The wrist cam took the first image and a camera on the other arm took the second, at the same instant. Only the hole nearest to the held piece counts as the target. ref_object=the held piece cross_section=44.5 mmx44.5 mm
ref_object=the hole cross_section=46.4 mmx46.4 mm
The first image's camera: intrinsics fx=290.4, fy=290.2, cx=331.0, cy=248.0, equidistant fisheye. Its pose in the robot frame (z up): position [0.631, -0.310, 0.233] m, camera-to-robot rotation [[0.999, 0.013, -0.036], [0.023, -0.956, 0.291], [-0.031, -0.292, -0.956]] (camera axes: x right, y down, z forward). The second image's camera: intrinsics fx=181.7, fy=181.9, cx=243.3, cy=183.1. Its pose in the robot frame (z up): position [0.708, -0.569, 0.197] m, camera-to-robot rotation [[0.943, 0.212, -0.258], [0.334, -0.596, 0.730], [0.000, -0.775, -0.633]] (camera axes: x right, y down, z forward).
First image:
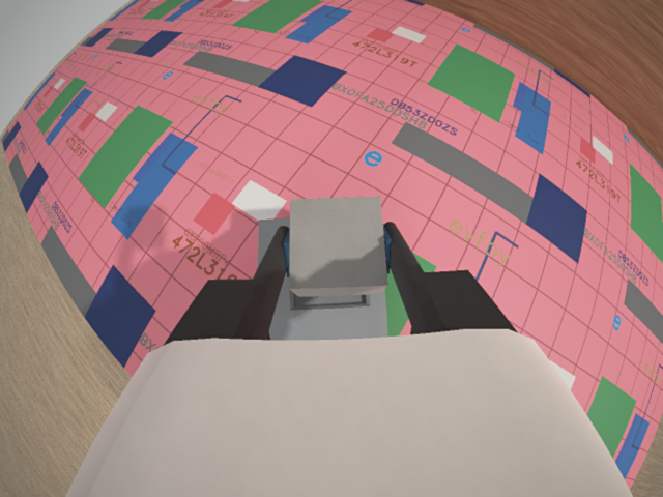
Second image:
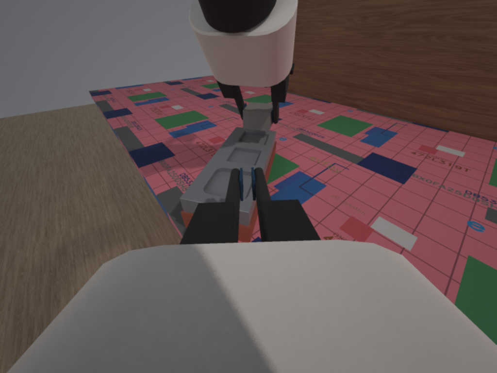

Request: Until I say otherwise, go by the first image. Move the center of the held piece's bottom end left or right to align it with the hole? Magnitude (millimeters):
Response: 6.3 mm left
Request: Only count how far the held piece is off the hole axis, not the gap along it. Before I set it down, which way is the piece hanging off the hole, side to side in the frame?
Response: Right
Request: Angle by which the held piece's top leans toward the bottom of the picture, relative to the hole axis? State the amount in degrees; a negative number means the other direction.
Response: 1
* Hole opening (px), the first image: [328, 269]
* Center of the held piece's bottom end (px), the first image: [337, 256]
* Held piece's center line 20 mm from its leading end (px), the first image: [337, 246]
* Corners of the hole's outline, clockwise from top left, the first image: [292, 237], [361, 233], [367, 303], [293, 306]
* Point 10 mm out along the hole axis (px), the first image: [327, 265]
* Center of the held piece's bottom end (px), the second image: [258, 124]
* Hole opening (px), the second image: [254, 137]
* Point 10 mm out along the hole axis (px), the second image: [254, 131]
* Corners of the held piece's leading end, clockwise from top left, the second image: [249, 119], [273, 121], [269, 131], [242, 128]
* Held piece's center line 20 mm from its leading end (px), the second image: [259, 113]
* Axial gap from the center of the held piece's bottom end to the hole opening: 22.7 mm
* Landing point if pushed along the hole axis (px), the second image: [258, 137]
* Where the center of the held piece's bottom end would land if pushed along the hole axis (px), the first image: [338, 265]
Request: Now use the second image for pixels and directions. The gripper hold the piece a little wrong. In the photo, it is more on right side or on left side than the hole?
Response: Right side
